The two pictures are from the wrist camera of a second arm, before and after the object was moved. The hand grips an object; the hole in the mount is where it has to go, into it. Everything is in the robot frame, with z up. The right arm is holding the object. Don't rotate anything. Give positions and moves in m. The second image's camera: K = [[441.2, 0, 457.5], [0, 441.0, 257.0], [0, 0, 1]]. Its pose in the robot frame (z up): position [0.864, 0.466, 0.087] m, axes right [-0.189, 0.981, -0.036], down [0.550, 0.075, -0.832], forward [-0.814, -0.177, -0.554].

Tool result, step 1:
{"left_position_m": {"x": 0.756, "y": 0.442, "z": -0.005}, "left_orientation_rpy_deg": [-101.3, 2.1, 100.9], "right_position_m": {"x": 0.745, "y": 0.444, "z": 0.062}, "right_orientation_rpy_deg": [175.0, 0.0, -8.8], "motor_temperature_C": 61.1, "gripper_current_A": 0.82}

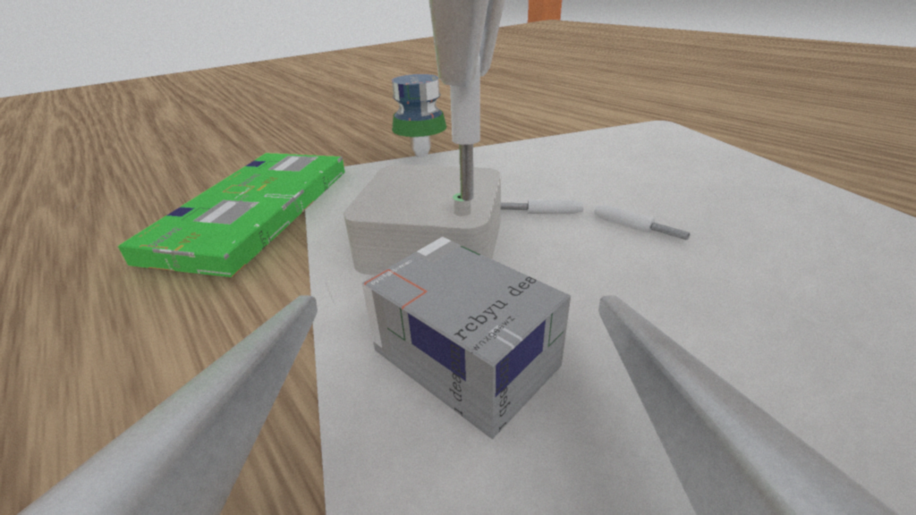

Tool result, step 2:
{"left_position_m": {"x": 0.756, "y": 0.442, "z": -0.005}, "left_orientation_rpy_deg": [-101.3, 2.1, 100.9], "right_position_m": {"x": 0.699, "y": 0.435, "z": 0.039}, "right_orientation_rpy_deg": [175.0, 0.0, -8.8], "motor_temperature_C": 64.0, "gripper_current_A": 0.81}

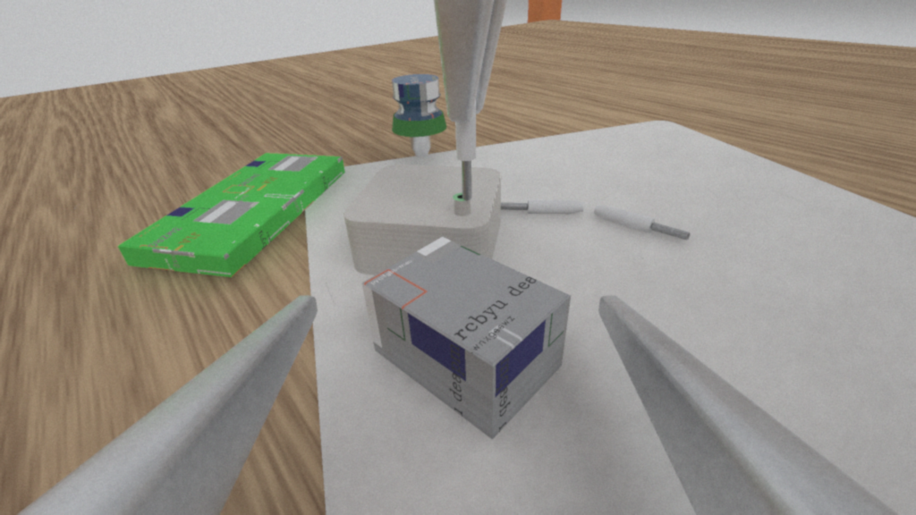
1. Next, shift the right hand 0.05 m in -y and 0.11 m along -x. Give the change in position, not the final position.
{"x": -0.110, "y": -0.050, "z": 0.000}

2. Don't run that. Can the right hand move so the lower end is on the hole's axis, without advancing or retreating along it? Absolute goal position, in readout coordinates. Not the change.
{"x": 0.697, "y": 0.432, "z": 0.039}

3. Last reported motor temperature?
64.0 C
